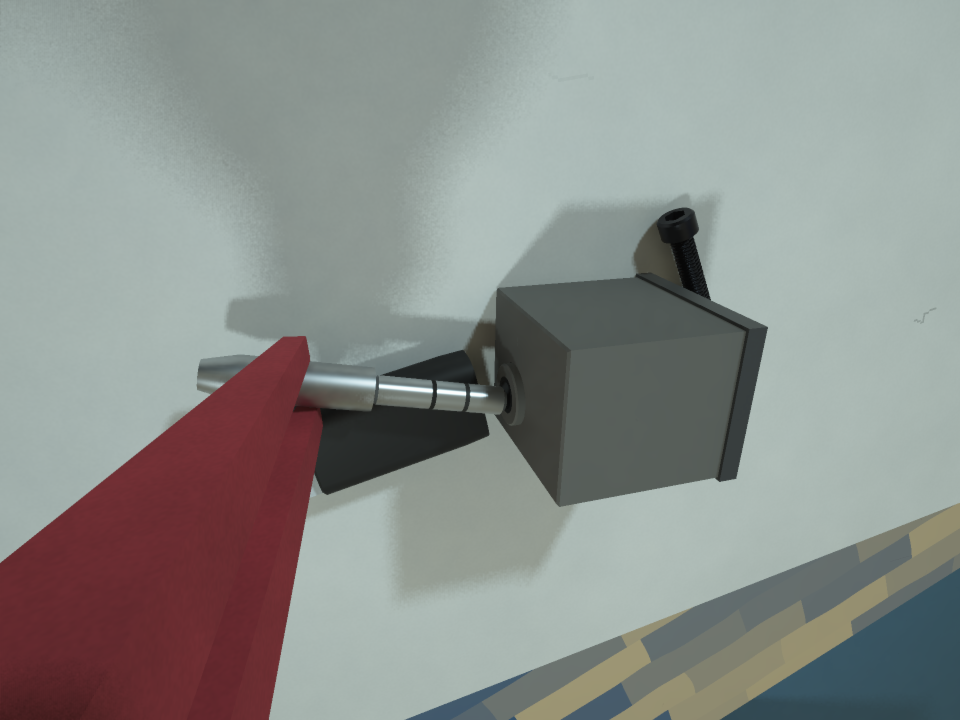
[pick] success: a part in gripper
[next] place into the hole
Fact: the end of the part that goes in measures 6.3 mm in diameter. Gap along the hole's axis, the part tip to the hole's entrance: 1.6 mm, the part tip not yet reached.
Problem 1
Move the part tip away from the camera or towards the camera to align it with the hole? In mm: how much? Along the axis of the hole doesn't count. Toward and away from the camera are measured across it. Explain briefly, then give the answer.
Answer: Leading end at (503, 400), hole at (505, 394)
Gap along the axis ≈ 1.6 mm
Pushed straight in, it lands at (510, 400)
Its miss has a component of 3.7 px towards the camera
Scale that way ≈ 1.35 px/mm
Offset = 3.7 / 1.35 = 2.7 mm
Answer: 2.7 mm away

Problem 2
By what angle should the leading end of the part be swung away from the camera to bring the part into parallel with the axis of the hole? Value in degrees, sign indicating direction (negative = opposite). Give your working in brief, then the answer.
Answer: If it were straight, the part would be seen about 72° from end-on
It's seen about 70° from end-on
Its back end leans 72 - 70 = 2° towards the camera, so its leading end points away from the camera
Answer: -2

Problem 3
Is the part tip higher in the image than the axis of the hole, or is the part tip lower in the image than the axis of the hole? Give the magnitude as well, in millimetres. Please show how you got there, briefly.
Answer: Leading end at (503, 400), hole at (505, 394)
Gap along the axis ≈ 1.6 mm
Pushed straight in, it lands at (510, 400)
Its miss has a component of 5.8 px down in the image
Scale that way ≈ 4.34 px/mm
Offset = 5.8 / 4.34 = 1.3 mm
Answer: 1.3 mm lower

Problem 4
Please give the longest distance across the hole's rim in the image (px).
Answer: 28

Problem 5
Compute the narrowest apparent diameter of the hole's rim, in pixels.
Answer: 9

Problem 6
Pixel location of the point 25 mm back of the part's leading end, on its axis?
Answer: (395, 391)

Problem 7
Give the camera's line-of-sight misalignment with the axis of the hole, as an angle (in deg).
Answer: 72

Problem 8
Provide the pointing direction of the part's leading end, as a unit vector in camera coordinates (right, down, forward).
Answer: [0.95, 0.10, 0.31]

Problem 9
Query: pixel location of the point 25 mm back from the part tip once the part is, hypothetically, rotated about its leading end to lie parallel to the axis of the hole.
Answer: (394, 415)

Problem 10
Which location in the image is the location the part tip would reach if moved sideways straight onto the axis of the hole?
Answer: (499, 395)

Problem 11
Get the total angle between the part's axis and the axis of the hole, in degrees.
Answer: 12
